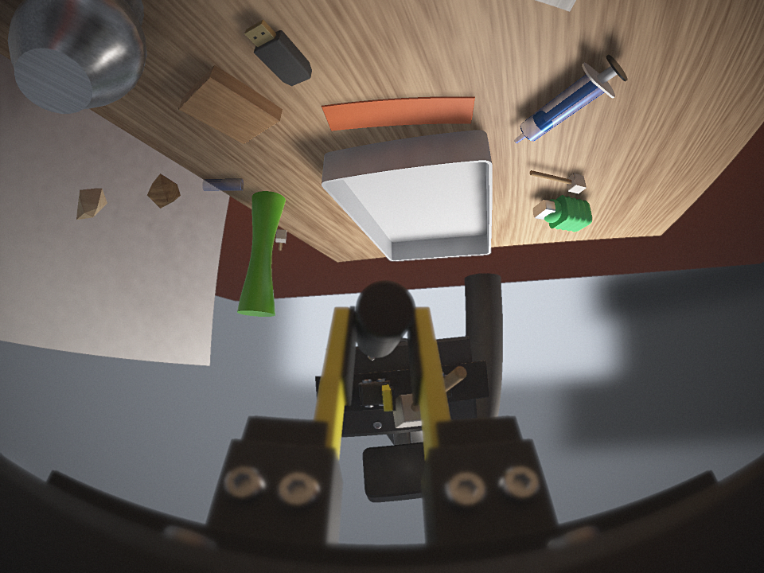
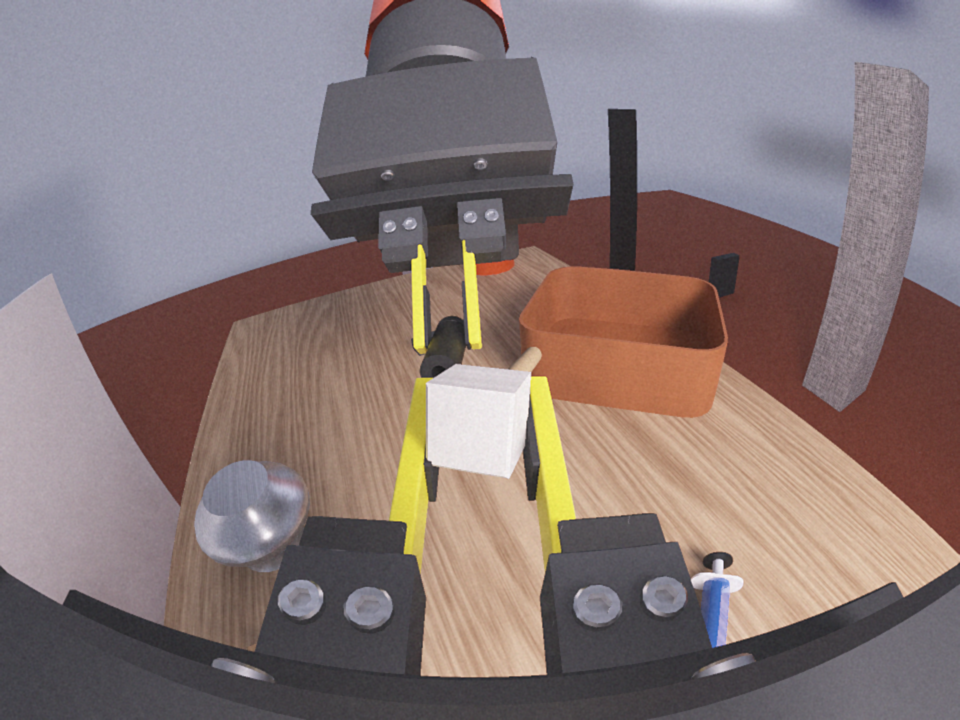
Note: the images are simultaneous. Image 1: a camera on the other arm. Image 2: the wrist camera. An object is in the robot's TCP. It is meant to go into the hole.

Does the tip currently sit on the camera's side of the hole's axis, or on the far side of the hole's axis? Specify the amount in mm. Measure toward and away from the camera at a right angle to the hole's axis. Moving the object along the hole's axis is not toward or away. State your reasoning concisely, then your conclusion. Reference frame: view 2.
Tip at [533, 354], hole at [439, 372]
Gap along the axis ≈ 10.7 mm
Pushed straight in, it lands at [532, 338]
Its miss has a component of 47.1 px towards the camera
Scale that way ≈ 2.95 px/mm
Offset = 47.1 / 2.95 = 16.0 mm
Answer: camera's side, 16.0 mm
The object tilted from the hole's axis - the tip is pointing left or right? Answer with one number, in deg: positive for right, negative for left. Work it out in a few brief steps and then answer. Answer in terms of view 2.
Tip at [533, 354]
50 mm back along its center line: [485, 411]
If it were straight, that would be at [542, 482]
The difference has a component of 69.6 px left
At about 5.89 px/mm, that's 69.6 / 5.89 = 11.8 mm
Its back end leans asin(11.8 / 50) = 14° that way, so its tip points right
Answer: +14
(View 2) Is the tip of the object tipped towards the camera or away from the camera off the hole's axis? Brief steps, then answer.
If it were straight, the object would be seen about 27° from end-on
It's seen about 14° from end-on
Its back end leans 27 - 14 = 13° towards the camera, so its tip points away from the camera
Answer: away
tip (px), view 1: [461, 371]
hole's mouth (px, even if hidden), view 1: [376, 336]
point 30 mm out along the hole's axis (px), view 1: [372, 350]
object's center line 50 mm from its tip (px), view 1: [412, 409]
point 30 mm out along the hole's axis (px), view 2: [421, 429]
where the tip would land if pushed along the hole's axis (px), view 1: [471, 368]
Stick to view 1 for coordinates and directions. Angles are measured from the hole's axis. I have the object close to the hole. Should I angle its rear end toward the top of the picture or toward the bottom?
Top
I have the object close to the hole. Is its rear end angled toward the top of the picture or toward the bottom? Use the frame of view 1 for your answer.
Bottom
